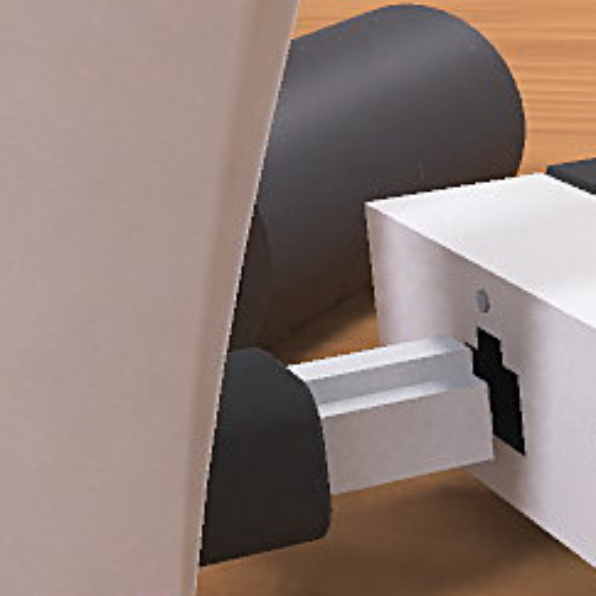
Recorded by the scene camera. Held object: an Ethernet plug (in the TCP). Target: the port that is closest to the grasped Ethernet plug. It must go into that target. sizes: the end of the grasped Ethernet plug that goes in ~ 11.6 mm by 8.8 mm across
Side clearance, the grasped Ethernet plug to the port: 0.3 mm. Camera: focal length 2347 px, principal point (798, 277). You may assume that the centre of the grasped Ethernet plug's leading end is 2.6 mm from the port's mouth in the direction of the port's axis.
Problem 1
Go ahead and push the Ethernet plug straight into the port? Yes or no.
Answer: Yes. It's lined up and straight, so slide it straight in.
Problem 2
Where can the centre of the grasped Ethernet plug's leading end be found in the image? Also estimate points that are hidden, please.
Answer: (467, 402)
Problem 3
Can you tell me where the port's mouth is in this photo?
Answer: (494, 398)
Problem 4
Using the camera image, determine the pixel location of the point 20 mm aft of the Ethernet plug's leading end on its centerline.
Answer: (234, 452)
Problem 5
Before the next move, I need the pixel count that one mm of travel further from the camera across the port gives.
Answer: 3.9
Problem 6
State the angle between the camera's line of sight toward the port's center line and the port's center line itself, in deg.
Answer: 71°
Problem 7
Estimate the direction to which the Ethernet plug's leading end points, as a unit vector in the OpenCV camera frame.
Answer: [0.87, -0.18, 0.45]
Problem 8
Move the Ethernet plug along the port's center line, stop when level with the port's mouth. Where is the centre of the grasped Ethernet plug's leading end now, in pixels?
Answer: (495, 396)
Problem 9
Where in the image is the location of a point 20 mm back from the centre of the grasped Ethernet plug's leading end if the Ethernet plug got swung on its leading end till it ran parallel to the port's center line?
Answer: (234, 452)
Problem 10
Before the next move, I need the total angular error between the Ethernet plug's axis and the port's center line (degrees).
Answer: 0°
